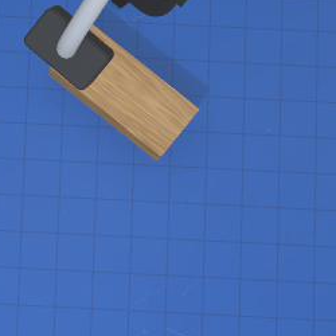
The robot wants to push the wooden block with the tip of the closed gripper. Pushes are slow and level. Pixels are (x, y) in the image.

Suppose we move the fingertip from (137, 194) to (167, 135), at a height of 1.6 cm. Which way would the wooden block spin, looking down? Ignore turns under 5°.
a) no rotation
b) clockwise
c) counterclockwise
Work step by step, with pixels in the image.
In the image, it goes mostly up.
The center of mass is at (122, 91).
The push's line passes right of the center of mass.
Pushing up, right of the center of mass, turns it counterclockwise.
Answer: c
